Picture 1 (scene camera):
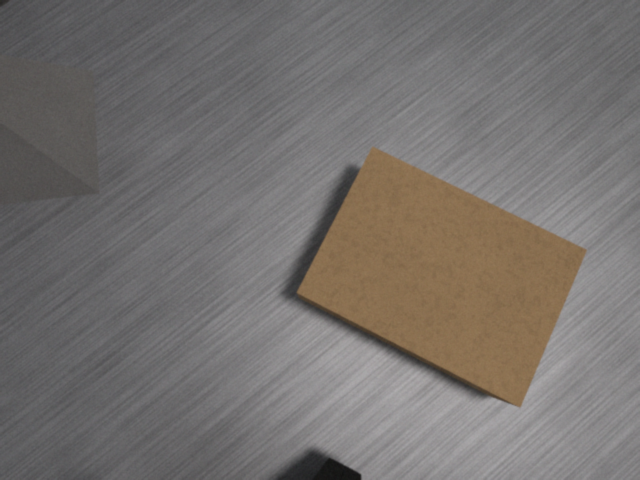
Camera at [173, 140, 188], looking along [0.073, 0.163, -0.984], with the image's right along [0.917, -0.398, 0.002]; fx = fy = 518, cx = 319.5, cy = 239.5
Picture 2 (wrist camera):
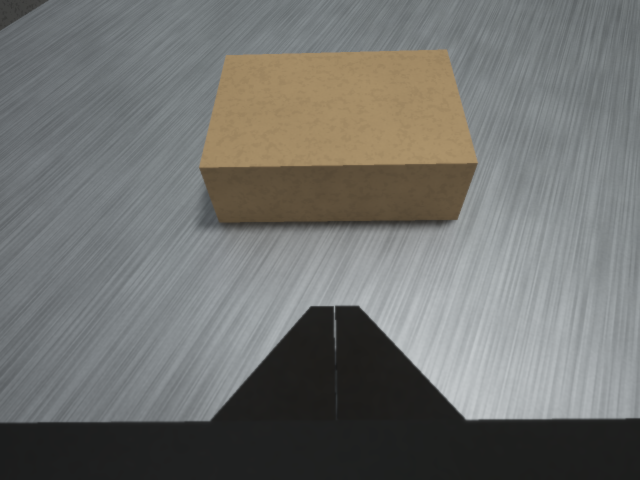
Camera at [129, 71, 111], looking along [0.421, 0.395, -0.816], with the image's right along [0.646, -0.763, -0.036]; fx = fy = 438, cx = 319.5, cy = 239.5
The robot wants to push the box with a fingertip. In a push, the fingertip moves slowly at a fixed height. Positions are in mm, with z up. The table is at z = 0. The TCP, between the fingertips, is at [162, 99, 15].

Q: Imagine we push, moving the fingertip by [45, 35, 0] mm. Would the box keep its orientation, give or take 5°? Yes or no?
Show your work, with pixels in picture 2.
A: The push goes from [334, 324] to [339, 154].
In picture 2, it goes mostly up.
The center of mass is at [336, 133]. Projected to the push's height, it's at [336, 127].
The push's line passes through the center of mass.
Pushing up, through the center of mass, slides it with almost no turn.
Answer: Yes

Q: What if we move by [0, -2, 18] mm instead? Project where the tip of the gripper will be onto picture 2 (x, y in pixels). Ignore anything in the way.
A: [343, 294]

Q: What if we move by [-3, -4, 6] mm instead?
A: [339, 333]

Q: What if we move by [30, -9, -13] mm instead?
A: [427, 285]

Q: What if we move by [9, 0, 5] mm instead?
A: [360, 286]

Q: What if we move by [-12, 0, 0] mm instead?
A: [302, 361]

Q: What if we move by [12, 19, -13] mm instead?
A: [309, 275]
